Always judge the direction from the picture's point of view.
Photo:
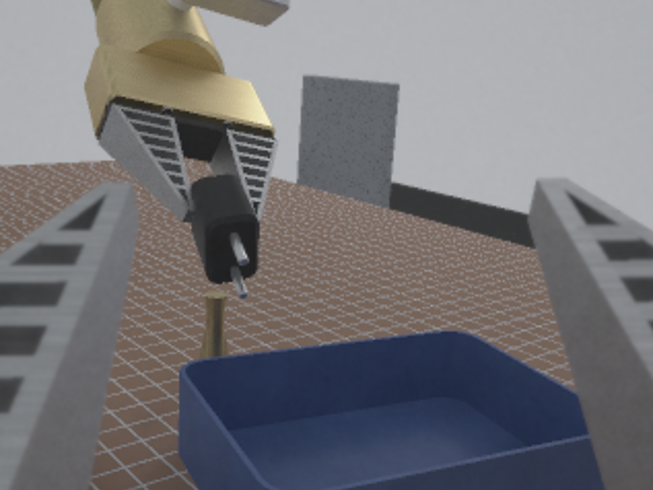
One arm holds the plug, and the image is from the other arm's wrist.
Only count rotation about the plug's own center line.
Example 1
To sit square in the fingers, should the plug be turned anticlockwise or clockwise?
clockwise
